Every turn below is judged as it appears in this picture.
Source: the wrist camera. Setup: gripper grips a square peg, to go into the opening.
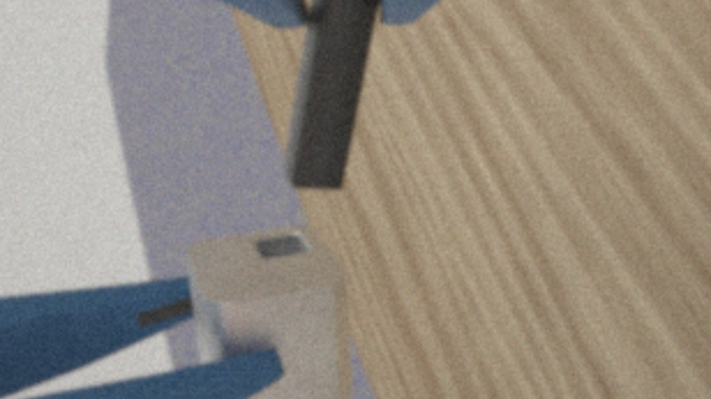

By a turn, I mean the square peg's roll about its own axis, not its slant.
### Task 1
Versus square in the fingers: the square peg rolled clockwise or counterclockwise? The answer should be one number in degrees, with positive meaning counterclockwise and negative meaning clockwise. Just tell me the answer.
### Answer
17

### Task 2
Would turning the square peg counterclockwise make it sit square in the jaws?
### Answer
no

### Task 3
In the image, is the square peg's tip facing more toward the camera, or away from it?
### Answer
away
